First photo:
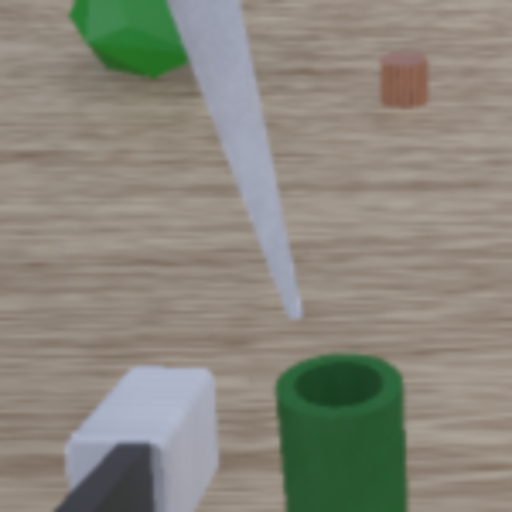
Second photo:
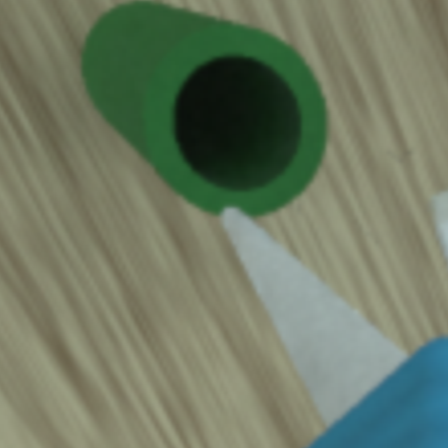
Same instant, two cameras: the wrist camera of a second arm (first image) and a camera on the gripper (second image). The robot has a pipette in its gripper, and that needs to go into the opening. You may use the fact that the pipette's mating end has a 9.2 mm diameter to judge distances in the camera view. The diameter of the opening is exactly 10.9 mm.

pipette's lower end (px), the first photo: (295, 315)
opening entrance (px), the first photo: (339, 384)
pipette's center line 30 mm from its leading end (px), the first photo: (227, 81)
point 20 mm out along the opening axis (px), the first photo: (329, 233)
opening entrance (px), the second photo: (237, 124)
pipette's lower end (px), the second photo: (232, 218)
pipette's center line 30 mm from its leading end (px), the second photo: (345, 362)
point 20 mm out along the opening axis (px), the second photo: (285, 152)
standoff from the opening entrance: 7 mm
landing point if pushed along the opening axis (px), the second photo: (218, 205)
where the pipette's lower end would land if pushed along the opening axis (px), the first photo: (299, 366)
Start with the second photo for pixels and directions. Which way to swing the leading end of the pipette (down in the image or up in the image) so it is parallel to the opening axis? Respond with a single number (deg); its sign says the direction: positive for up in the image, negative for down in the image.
-10
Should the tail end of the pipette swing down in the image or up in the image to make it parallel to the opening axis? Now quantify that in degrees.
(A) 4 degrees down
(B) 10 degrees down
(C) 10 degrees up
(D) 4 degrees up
C
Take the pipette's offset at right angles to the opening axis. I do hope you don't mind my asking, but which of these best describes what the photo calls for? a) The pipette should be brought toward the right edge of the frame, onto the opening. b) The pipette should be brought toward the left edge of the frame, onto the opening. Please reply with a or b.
a
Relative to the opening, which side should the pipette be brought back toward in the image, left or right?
Right
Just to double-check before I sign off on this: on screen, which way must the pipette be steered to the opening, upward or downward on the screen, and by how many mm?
Upward, 7 mm
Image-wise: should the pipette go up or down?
Up
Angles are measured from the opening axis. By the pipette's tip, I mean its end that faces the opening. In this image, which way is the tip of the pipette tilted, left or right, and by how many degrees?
Left, 4 degrees
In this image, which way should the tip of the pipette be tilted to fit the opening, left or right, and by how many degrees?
Right, 4 degrees
